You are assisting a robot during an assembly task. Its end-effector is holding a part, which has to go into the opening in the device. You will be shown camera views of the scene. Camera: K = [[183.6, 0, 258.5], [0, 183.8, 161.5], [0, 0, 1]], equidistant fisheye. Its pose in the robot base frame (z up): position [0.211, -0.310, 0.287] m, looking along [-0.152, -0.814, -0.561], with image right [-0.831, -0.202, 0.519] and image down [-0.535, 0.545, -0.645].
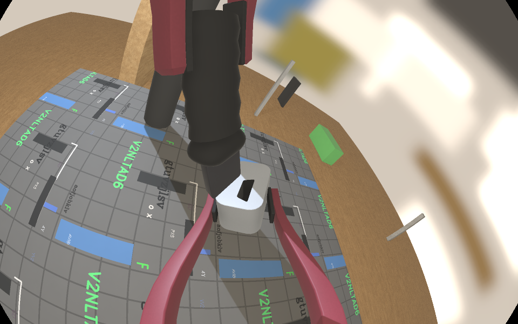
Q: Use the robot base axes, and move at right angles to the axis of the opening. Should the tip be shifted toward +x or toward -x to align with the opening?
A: -x
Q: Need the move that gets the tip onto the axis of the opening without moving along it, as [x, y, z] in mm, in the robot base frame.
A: [-4.2, -22.7, 2.4]
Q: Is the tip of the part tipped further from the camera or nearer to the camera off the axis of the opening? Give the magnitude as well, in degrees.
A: nearer, 1°
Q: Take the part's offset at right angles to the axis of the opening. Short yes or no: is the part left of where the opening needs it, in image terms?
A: Yes
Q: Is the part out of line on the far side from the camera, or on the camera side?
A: On the camera side, 19.9 mm.
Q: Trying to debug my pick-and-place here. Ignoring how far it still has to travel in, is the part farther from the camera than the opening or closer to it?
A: Closer
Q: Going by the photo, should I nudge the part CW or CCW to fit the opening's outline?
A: Nudge it 19° CCW.
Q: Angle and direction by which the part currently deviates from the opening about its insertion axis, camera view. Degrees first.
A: 19° clockwise
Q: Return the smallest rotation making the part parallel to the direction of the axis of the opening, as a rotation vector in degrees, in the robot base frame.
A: [0, -2, 0]
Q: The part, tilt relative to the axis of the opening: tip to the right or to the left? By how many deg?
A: right, 2°
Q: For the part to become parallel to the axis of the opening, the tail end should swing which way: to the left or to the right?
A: right
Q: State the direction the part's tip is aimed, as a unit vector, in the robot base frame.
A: [-0.52, 0.00, -0.86]
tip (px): (222, 183)
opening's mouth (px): (245, 189)
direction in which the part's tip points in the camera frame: [-0.01, 0.83, 0.56]
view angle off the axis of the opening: 47°
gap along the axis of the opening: 22.4 mm
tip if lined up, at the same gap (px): (245, 158)
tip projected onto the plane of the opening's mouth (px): (226, 215)
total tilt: 2°
